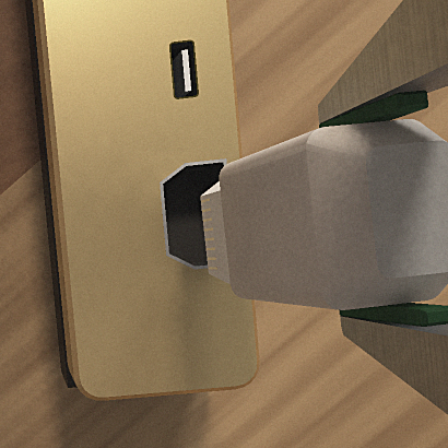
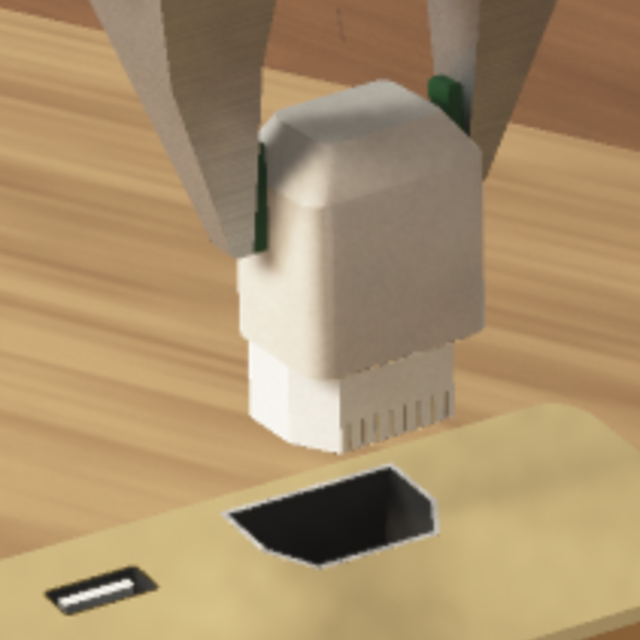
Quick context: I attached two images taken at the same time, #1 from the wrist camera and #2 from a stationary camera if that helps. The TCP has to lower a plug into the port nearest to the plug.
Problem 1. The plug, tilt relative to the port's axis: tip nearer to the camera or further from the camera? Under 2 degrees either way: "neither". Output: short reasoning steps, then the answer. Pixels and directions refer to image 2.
If it were straight, the plug would be seen about 58° from end-on
It's seen about 62° from end-on
Its rear end leans 62 - 58 = 4° further from the camera, so its tip points nearer to the camera
Final answer: nearer
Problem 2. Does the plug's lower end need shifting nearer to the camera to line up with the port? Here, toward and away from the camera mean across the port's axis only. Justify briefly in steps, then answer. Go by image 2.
Image 2: tip at x=364, y=414, port at x=342, y=519
Image 1: tip at x=236, y=231, port at x=196, y=215
Let g be the gap along the axis, d the offset away from image 2's camera, and s the offset to the right in image 2
s ≈ 1.7 mm
In image 2 it looks 13.0 mm out along the axis: 0.84 g + 0.55 d = 13.0
In image 1 it looks 4.7 mm across the axis (down is positive): 0.64 d + 0.77 s = 4.7
Solving: g = 12.0 mm, d = 5.3 mm
Final answer: yes
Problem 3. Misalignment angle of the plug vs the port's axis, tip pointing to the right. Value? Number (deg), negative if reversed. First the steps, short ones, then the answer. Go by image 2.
Tip at x=364, y=414
30 mm back along its center line: x=358, y=192
If it were straight, that would be at x=379, y=200
The difference has a component of 21.8 px to the left
At about 8.58 px/mm, that's 21.8 / 8.58 = 2.5 mm
Its rear end leans asin(2.5 / 30) = 5° that way, so its tip points to the right
Final answer: 5
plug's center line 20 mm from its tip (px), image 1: x=302, y=223
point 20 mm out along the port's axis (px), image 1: x=236, y=209
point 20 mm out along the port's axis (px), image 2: x=352, y=380
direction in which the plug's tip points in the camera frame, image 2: [0.11, 0.92, 0.38]
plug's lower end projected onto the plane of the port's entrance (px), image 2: x=358, y=497
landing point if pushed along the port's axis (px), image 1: x=212, y=233
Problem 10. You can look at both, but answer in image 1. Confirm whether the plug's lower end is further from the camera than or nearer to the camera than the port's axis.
further
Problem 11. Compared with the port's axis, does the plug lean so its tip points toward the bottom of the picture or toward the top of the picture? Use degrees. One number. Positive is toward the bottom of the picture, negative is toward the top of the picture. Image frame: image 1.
2
